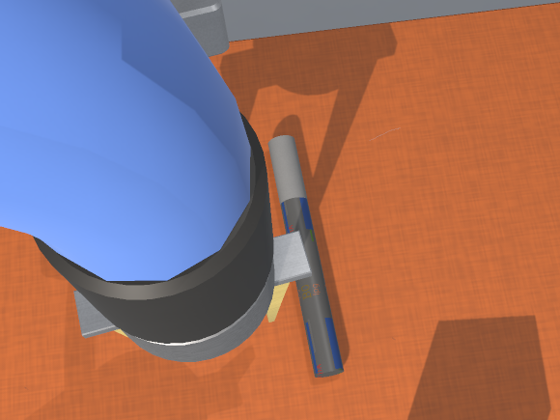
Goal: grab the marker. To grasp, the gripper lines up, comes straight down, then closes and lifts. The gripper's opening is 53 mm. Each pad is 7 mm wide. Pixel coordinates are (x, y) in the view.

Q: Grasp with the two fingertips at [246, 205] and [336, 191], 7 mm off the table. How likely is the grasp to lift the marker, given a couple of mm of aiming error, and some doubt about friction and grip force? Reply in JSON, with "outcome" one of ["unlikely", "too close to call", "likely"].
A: {"outcome": "likely"}
